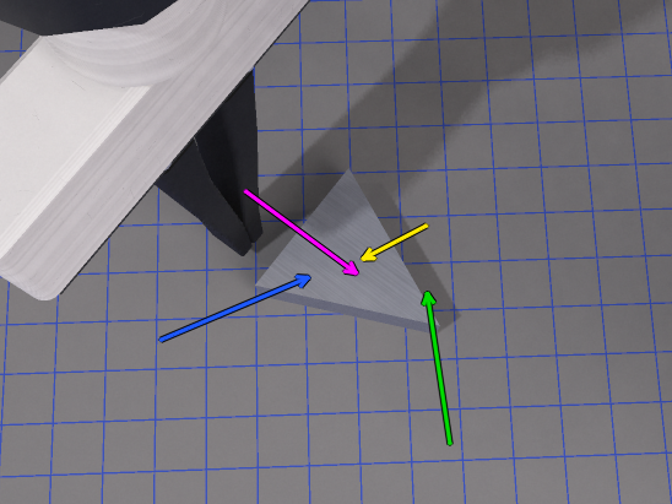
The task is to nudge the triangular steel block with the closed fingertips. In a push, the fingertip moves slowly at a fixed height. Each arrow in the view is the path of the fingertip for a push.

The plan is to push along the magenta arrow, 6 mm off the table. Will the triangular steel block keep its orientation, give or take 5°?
Yes
